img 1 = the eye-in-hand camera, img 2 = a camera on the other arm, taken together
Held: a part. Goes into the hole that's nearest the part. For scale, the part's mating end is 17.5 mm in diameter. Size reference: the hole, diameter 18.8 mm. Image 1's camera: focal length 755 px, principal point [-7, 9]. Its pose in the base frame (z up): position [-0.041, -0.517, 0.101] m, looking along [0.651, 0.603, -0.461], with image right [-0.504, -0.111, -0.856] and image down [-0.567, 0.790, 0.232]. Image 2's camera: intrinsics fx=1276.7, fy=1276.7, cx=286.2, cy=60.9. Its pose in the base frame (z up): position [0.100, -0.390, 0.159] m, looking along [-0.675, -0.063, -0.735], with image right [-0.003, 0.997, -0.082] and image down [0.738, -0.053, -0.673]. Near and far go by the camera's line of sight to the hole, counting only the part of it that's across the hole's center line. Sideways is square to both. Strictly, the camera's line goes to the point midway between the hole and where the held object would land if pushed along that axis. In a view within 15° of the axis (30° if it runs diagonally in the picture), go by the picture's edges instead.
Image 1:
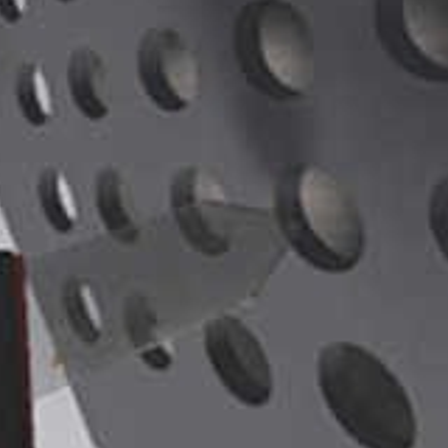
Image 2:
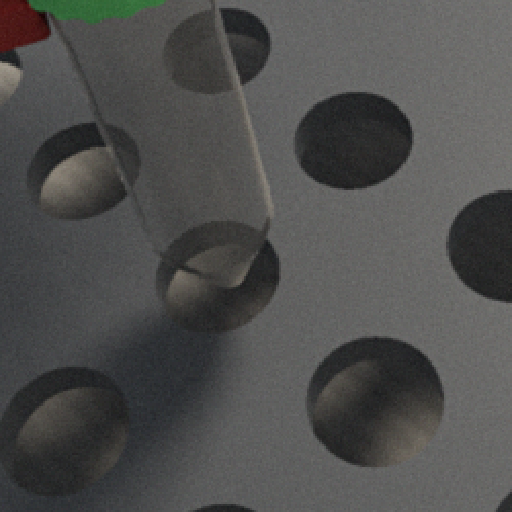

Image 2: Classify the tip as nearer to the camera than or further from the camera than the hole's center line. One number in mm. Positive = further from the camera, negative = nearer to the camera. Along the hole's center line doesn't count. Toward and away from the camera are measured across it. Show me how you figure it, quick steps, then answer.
Image 2: tip at [229, 274], hole at [217, 275]
Image 1: tip at [287, 225], hole at [316, 219]
Let g be the gap along the axis, d the offset away from image 2's camera, and s the offset to the right in image 2
s ≈ 1.8 mm
In image 2 it looks -0.5 mm out along the axis: 0.52 g + 0.85 d - 0.01 s = -0.5
In image 1 it looks 4.9 mm out along the axis: 0.71 g - 0.48 d + 0.51 s = 4.9
Solving: g = 3.7 mm, d = -2.8 mm
So: -2.8
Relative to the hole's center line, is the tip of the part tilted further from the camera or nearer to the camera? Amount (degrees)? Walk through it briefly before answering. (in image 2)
Tip at [229, 274]
50 mm back along its center line: [152, 57]
If it were straight, that would be at [152, 57]
The difference has a component of 0.0 px further from the camera
At about 6.59 px/mm, that's 0.0 / 6.59 = 0.0 mm
Its tail end leans asin(0.0 / 50) = 0° that way
So: 0°
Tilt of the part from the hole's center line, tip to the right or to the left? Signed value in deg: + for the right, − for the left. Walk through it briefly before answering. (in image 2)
Tip at [229, 274]
50 mm back along its center line: [152, 57]
If it were straight, that would be at [152, 57]
The difference has a component of 0.0 px to the right
At about 8.82 px/mm, that's 0.0 / 8.82 = 0.0 mm
Its tail end leans asin(0.0 / 50) = 0° that way
So: 0
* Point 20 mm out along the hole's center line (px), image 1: [233, 253]
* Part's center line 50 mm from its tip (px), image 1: [48, 320]
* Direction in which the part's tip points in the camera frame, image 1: [0.88, -0.15, 0.45]
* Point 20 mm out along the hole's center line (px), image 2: [190, 202]
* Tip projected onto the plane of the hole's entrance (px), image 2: [234, 286]
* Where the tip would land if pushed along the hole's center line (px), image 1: [302, 219]
